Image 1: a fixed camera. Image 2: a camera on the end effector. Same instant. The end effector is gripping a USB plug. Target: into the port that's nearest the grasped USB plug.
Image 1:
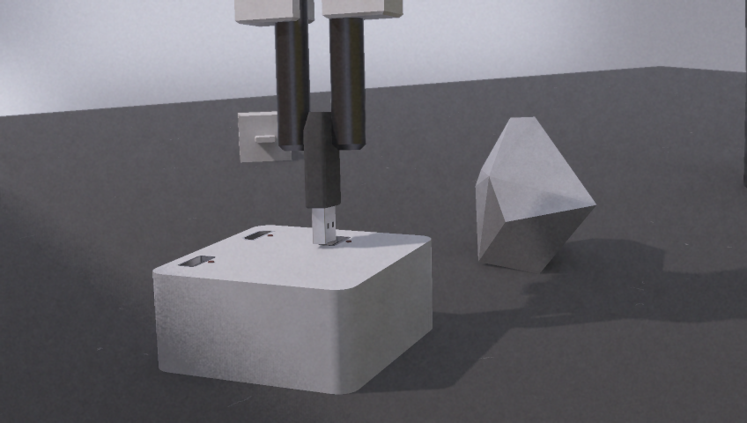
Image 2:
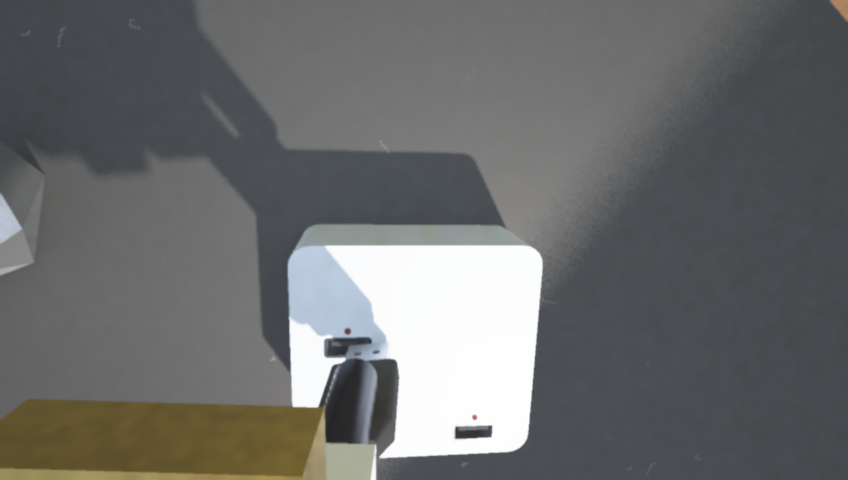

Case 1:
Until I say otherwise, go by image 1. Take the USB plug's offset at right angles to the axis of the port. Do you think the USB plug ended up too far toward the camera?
Yes
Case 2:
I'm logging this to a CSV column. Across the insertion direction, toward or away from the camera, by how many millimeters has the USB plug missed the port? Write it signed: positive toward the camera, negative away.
5.6
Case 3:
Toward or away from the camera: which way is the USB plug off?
Toward the camera
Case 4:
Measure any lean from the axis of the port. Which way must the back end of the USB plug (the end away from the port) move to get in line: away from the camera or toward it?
Toward it
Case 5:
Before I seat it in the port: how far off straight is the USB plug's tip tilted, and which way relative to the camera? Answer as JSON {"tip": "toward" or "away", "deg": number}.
{"tip": "toward", "deg": 7}
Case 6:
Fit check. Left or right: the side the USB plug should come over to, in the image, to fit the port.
Right
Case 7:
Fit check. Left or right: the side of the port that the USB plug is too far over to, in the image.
Left
